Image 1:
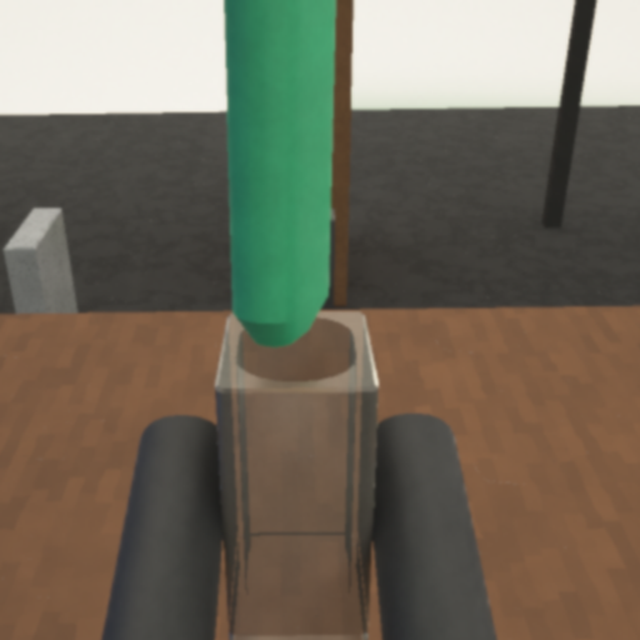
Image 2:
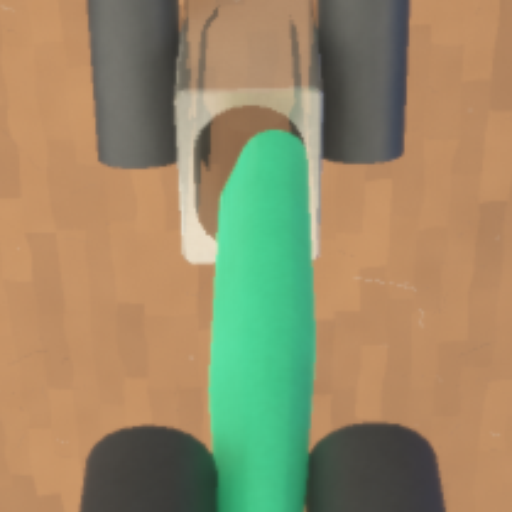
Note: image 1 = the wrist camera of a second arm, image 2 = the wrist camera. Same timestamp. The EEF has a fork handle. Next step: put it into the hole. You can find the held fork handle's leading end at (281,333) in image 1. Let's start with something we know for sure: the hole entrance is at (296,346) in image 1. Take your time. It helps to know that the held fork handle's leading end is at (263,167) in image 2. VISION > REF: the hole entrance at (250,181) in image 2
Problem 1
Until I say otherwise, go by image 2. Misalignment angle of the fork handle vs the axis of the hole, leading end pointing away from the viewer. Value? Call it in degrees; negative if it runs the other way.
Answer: 0.0
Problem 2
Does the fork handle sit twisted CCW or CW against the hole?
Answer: It sits twisted 25.0° CW.
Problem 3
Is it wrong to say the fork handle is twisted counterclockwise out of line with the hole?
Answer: Yes
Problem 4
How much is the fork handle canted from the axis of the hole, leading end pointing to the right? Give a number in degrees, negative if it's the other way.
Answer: 0.7
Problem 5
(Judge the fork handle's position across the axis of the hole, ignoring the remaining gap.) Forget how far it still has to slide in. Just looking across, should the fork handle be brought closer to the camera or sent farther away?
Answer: farther away
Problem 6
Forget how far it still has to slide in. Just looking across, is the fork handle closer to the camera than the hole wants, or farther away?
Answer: closer
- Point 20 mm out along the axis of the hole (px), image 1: (295,184)
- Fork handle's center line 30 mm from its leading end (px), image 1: (281,63)
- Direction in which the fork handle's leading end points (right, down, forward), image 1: [0.00, 0.87, 0.48]
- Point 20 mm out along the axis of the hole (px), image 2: (250,264)
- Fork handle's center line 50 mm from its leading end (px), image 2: (261,413)
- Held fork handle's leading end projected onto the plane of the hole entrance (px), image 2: (262,155)
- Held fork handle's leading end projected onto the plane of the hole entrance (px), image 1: (282,357)
